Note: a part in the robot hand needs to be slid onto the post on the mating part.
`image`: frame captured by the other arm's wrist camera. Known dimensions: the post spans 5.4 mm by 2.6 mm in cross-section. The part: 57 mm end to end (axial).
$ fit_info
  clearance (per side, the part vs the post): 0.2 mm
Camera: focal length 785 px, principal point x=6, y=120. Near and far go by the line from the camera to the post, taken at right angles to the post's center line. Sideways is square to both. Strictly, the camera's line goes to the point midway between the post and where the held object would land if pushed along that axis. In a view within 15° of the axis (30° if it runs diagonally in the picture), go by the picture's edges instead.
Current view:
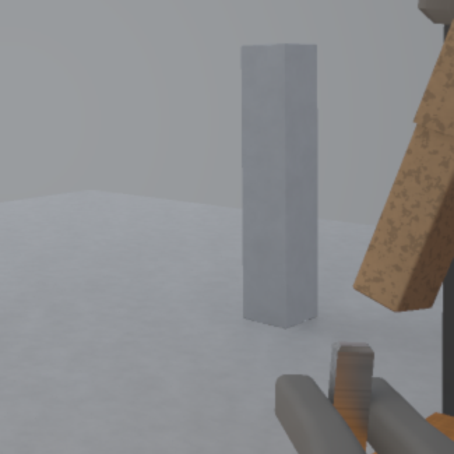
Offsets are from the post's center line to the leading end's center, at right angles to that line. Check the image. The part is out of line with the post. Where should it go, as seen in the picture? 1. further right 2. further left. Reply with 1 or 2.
2
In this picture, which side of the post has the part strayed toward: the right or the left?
It has strayed toward the right.
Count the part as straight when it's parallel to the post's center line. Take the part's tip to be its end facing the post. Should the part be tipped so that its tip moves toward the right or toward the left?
Its tip should move toward the right.
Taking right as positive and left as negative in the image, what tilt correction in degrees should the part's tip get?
15°
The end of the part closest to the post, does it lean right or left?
It leans left.
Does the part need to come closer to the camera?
No.
